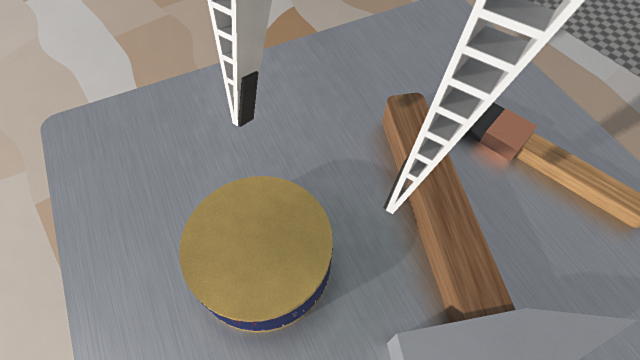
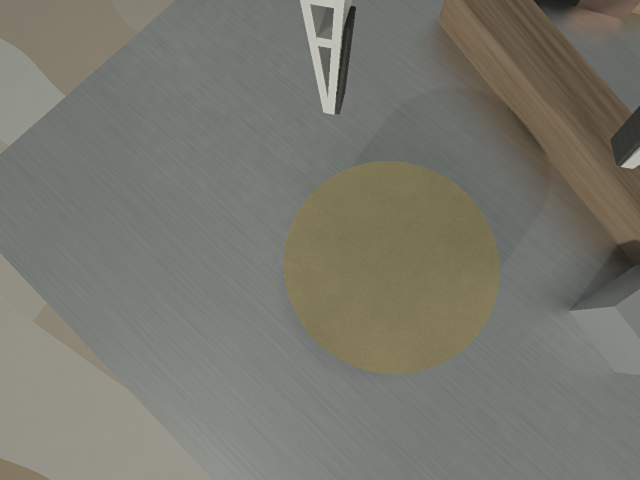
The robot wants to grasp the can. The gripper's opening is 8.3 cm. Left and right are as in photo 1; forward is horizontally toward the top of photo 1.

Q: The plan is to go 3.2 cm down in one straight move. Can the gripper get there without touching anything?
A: Yes
